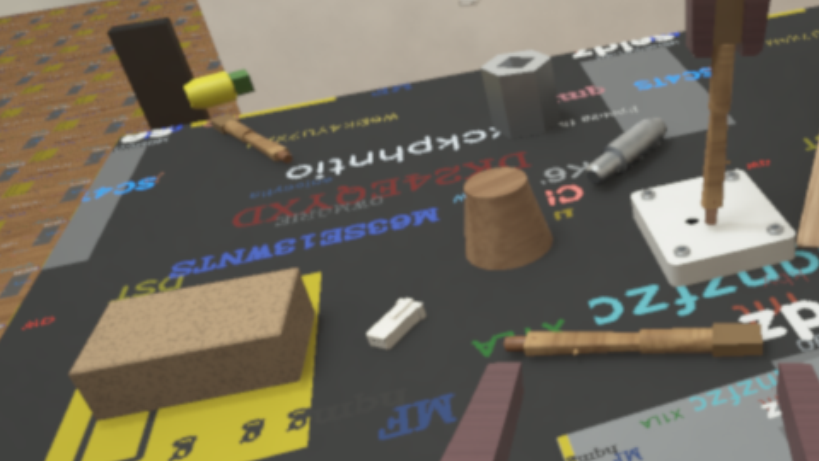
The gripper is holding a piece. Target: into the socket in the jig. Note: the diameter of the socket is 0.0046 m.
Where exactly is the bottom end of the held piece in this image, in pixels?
[710, 222]

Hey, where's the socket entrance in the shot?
[692, 221]

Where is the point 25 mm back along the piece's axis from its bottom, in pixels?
[715, 152]

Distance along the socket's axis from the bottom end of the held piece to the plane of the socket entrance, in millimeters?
1.9 mm

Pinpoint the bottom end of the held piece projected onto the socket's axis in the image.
[691, 216]

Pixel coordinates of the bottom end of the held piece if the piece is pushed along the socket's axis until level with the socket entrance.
[710, 227]

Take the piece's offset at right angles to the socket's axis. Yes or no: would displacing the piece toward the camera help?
No

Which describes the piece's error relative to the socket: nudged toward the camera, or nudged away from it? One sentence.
It's nudged toward the camera.

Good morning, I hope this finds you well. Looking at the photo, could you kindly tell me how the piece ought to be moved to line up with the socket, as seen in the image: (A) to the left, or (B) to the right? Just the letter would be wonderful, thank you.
A

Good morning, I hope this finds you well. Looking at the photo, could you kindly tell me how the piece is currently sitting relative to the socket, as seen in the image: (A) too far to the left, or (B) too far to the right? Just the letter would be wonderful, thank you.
B

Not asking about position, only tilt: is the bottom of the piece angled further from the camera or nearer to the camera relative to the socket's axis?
Nearer

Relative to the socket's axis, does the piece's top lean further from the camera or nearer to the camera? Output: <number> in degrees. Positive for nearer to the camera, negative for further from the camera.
-2
